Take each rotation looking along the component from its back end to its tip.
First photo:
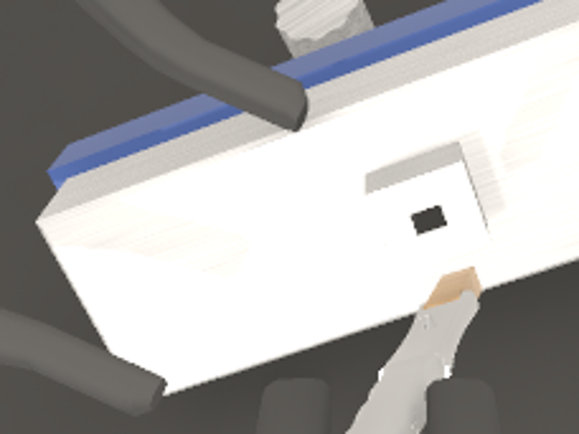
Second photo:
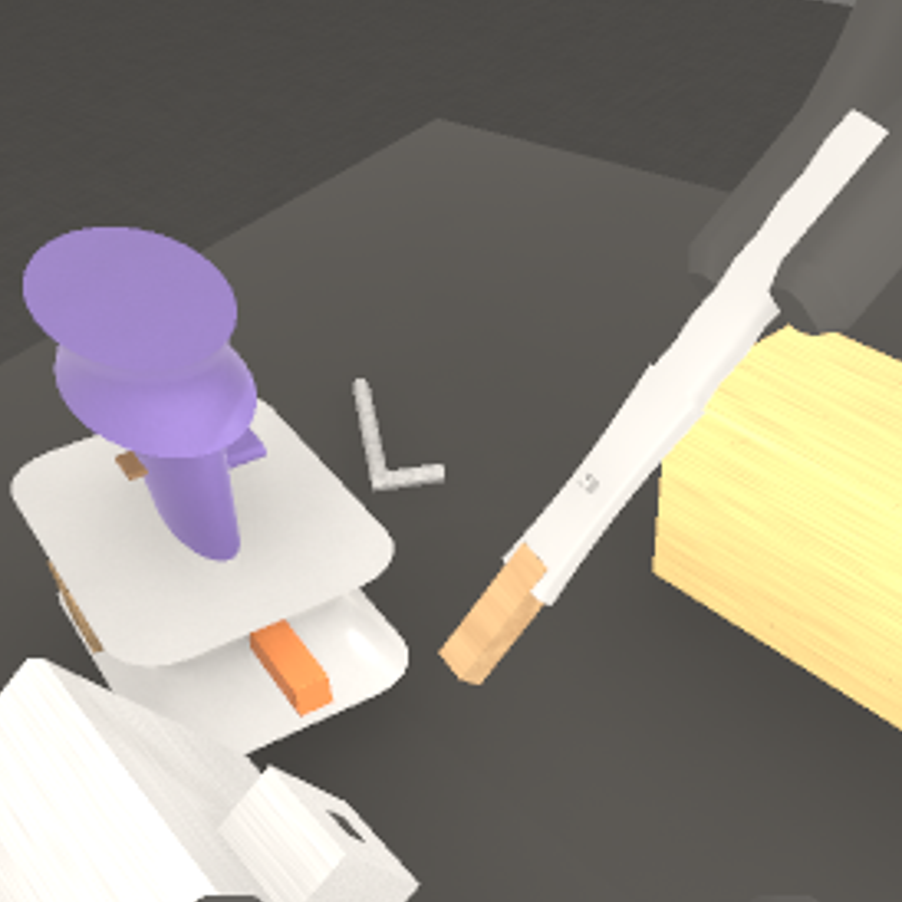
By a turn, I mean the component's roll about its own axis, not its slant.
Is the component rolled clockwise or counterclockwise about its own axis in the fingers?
Counterclockwise
